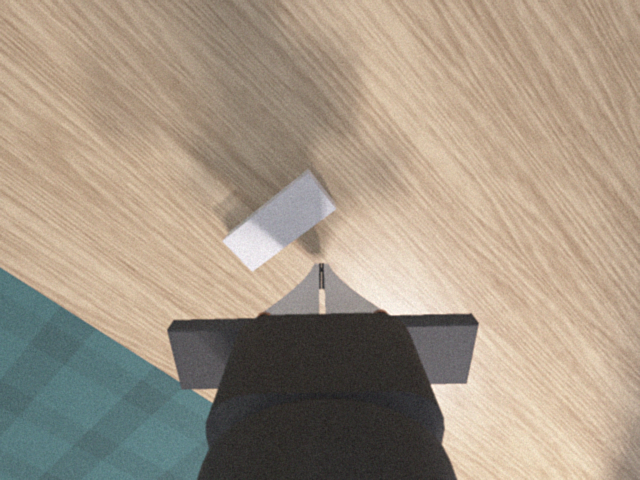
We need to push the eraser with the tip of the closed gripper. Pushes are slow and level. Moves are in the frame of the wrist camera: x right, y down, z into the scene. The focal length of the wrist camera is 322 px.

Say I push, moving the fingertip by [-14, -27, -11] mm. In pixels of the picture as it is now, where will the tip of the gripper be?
[289, 208]

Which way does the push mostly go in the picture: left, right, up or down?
up

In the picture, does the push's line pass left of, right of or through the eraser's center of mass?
Right of it

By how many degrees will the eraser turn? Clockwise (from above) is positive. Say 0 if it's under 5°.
-31

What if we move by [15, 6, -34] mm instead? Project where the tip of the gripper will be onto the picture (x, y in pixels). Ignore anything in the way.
[360, 291]

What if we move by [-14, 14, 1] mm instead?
[293, 295]

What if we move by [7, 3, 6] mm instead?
[335, 271]
